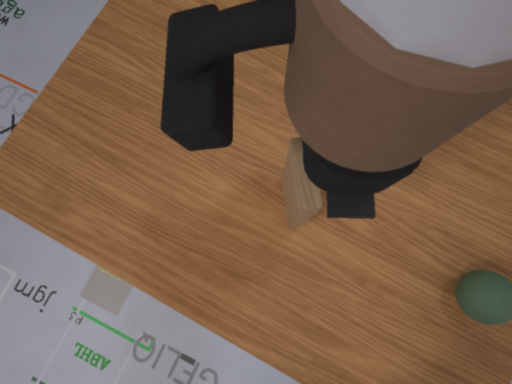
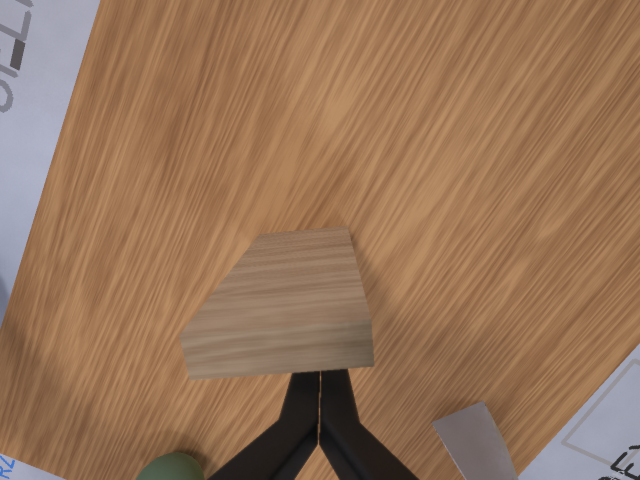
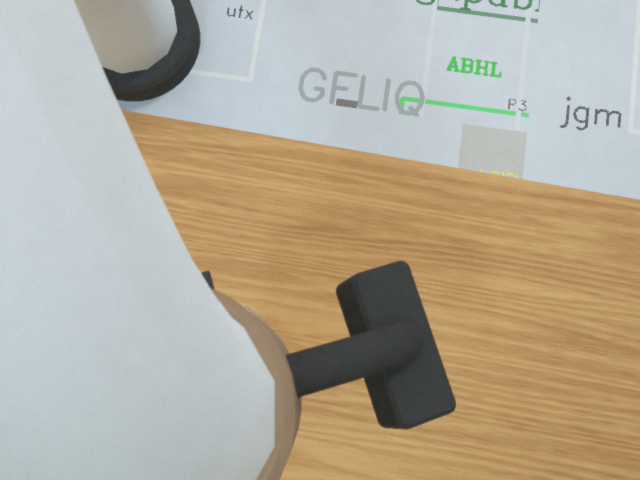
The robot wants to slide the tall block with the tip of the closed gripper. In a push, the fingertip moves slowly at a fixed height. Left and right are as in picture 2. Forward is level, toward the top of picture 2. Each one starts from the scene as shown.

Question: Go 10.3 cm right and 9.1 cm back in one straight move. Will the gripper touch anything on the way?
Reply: No.

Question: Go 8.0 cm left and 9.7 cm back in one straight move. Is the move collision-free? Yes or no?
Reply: Yes

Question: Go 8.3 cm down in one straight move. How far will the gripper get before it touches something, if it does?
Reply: About 3.2 cm
